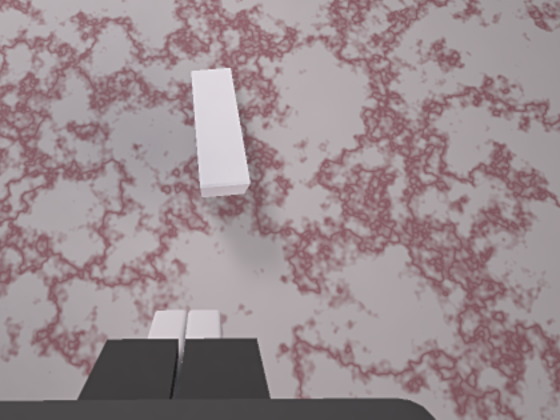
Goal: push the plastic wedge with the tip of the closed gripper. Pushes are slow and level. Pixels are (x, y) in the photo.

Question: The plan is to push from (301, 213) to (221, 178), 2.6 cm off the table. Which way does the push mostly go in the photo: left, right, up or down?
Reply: left

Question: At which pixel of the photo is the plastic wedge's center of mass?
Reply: (218, 143)

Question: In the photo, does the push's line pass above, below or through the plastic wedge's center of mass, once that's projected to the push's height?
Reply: Below it

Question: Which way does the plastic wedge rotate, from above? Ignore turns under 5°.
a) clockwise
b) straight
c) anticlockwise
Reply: a
